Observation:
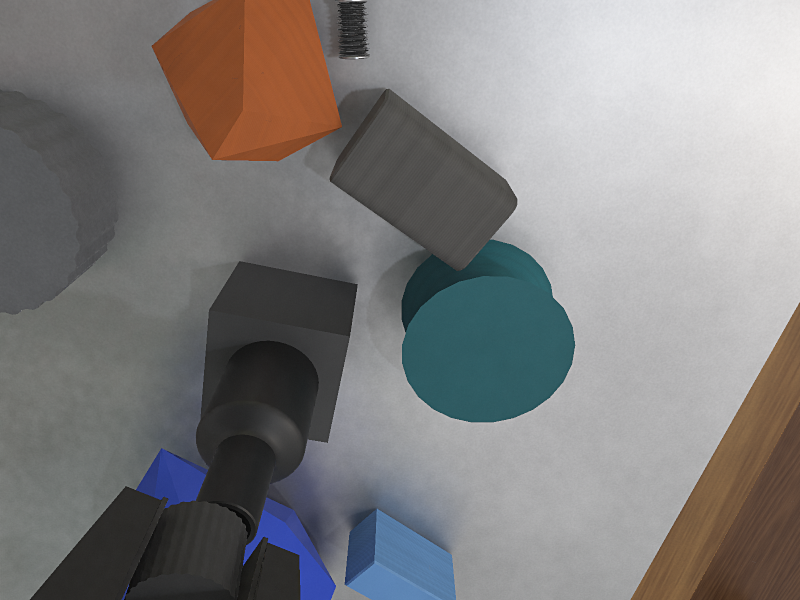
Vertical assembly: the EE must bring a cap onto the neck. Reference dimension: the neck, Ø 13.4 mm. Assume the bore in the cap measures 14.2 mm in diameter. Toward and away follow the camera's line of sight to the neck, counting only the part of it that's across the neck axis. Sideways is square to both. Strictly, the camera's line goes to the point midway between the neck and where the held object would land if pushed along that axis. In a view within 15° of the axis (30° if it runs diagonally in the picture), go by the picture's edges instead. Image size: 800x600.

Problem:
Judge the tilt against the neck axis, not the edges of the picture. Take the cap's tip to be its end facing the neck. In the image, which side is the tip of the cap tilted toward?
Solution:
Left

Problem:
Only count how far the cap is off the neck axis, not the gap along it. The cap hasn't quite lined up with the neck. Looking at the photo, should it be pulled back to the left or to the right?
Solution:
It should be pulled back to the right.

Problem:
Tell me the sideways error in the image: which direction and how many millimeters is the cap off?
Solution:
Left, 3.8 mm

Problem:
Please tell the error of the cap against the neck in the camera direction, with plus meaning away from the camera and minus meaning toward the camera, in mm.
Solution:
-1.7 mm

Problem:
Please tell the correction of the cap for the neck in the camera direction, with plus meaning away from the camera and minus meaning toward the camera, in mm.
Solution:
+1.7 mm
